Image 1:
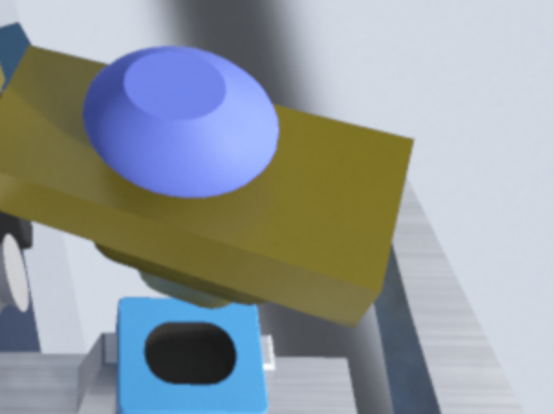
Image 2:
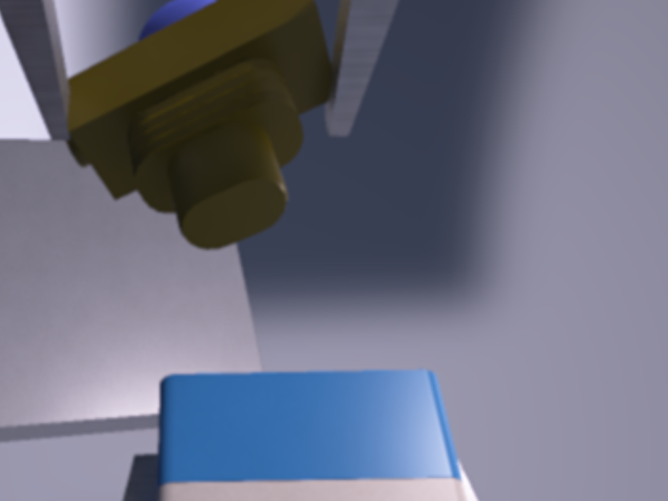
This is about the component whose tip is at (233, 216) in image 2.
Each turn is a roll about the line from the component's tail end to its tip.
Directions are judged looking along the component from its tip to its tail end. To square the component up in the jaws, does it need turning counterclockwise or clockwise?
clockwise

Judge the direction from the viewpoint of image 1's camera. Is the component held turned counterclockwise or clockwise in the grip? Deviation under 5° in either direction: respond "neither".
clockwise

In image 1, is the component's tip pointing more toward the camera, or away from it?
away

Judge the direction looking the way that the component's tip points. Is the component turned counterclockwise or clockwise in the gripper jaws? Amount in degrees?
21° clockwise
